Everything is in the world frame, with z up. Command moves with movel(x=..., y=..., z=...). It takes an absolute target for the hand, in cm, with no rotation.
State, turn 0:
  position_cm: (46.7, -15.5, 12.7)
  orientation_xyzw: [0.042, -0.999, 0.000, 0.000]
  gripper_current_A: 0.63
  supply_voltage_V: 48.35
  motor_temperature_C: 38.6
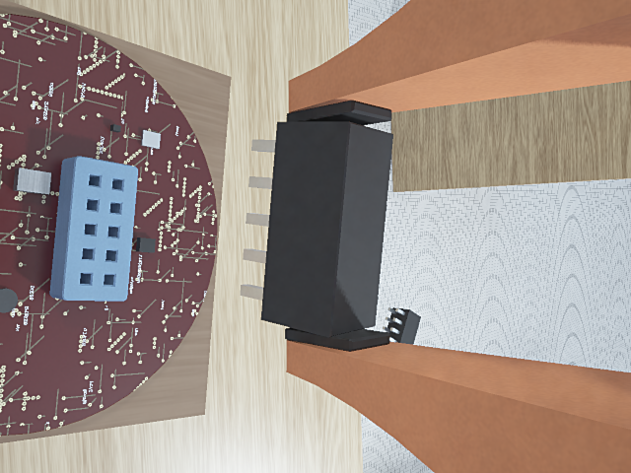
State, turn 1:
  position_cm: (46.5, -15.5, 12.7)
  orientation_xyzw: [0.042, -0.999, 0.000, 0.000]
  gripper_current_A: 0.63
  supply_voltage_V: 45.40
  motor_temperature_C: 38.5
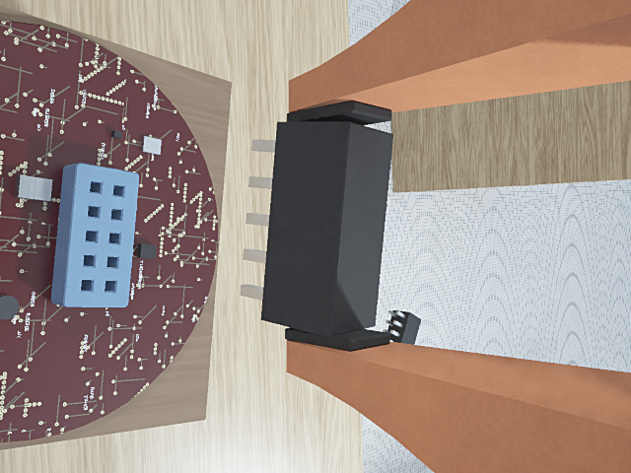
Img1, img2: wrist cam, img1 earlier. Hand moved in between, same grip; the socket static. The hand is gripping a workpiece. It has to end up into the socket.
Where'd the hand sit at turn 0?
(46.7, -15.5, 12.7)

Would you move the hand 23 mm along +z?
movel(x=46.5, y=-15.5, z=15.0)

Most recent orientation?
[0.042, -0.999, 0.000, 0.000]
